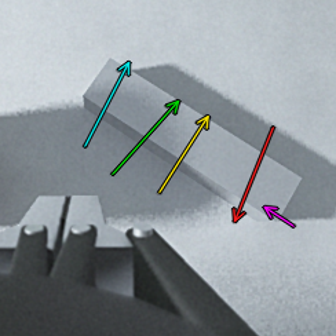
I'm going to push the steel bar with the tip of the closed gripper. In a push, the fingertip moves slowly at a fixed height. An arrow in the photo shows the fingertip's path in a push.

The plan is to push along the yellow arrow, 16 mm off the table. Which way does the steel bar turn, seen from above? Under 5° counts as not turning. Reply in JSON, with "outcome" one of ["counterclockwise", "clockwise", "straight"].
{"outcome": "counterclockwise"}
